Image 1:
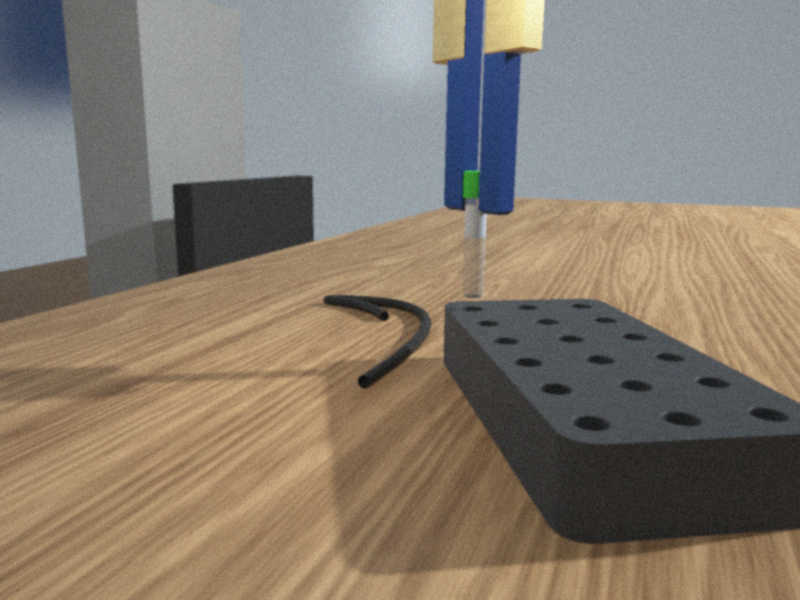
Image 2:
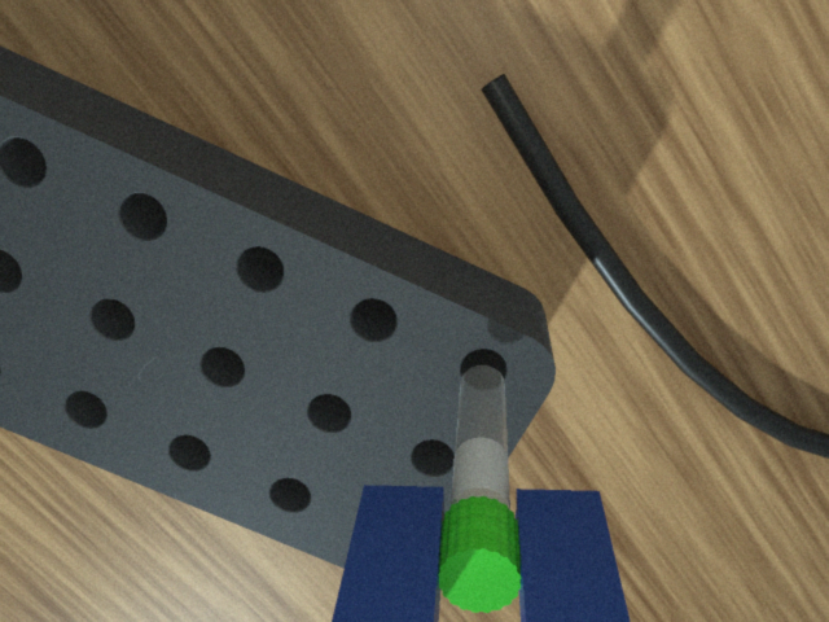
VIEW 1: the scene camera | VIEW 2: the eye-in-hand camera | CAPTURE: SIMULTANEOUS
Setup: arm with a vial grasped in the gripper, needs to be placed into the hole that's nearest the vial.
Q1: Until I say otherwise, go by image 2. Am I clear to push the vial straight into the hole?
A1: Yes. It's lined up and straight, so slide it straight in.
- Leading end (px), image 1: [472, 296]
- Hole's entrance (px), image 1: [471, 308]
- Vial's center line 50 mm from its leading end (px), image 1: [476, 191]
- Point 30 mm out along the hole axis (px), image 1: [474, 247]
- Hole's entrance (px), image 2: [483, 369]
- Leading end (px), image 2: [482, 382]
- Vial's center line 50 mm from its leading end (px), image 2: [479, 538]
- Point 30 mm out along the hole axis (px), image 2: [483, 444]
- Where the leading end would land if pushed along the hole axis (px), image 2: [482, 369]
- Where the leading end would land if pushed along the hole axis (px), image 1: [472, 308]
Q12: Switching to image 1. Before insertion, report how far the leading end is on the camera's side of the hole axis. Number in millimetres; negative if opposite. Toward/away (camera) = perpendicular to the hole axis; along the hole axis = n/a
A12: 0
